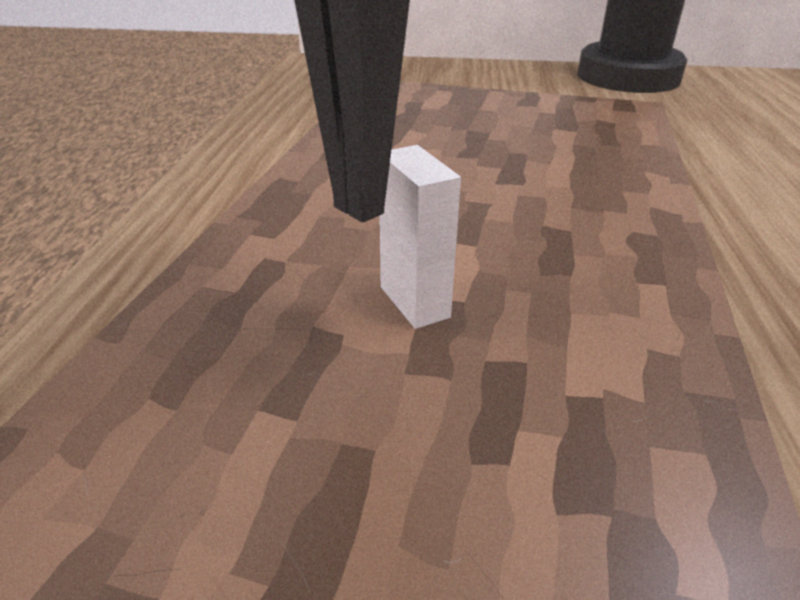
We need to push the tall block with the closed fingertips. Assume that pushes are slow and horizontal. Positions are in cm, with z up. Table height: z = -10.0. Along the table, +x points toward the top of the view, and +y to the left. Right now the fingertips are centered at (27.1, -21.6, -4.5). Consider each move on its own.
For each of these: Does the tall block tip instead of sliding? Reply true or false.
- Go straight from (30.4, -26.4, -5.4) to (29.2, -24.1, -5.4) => true
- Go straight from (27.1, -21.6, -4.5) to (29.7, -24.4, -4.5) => true
